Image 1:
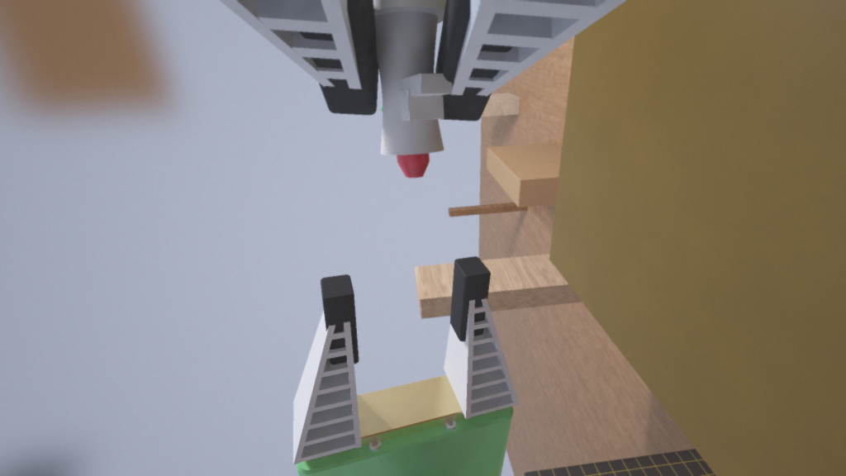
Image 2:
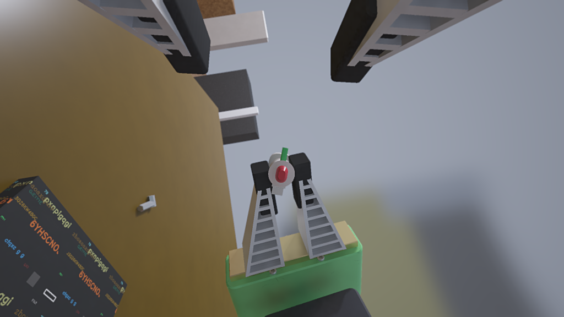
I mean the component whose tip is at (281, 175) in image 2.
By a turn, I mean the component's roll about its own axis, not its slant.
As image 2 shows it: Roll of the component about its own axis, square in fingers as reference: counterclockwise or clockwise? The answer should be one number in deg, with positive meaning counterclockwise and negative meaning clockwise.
-22
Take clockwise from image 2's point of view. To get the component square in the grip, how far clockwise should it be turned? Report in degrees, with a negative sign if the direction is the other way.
-22
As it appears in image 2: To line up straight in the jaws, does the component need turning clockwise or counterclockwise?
Counterclockwise
